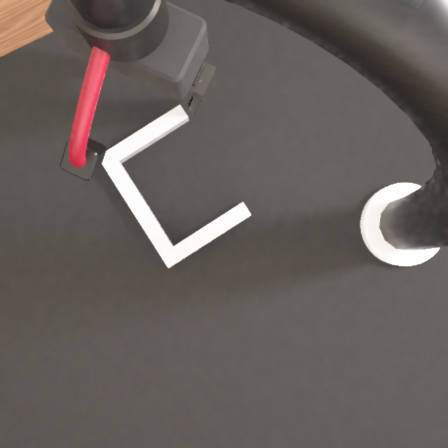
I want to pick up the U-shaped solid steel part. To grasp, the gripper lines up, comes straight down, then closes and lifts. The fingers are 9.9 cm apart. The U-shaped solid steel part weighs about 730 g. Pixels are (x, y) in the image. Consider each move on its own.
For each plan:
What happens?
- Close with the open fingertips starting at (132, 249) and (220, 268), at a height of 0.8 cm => It slips out as the fingers close.
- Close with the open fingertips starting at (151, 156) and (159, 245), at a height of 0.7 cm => A finger hits the U-shaped solid steel part on the way in.
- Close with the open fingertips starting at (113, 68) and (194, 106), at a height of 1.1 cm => A finger catches its edge, and pushes it aside.
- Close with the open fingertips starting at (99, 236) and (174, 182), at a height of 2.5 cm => The fingers miss it, and close on air.
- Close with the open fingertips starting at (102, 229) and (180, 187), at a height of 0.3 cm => It's held firmly, and lifts cleanly.
